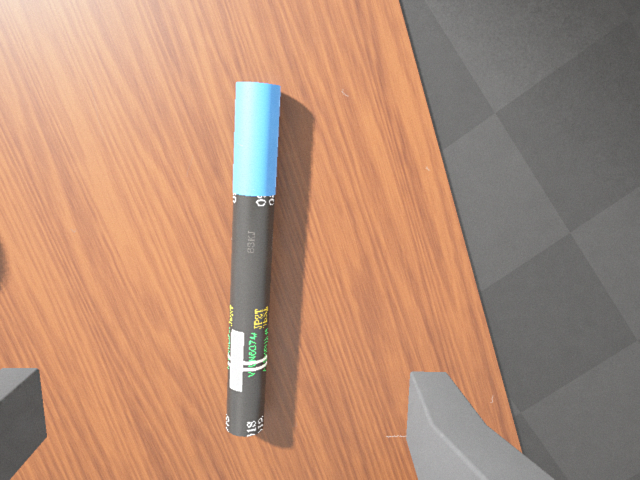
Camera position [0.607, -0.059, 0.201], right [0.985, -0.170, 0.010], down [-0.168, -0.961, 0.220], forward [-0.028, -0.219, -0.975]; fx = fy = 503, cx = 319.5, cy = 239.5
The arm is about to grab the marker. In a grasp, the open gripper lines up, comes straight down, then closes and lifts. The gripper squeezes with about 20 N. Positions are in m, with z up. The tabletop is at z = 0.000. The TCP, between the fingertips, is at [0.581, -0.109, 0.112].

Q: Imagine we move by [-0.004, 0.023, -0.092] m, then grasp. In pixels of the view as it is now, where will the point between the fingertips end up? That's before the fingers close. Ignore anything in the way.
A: [245, 213]

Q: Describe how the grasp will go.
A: The fingers miss it, and close on air.

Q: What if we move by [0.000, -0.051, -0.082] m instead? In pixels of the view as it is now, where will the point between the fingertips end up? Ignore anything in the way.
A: [292, 409]

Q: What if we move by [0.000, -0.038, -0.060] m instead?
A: [282, 410]
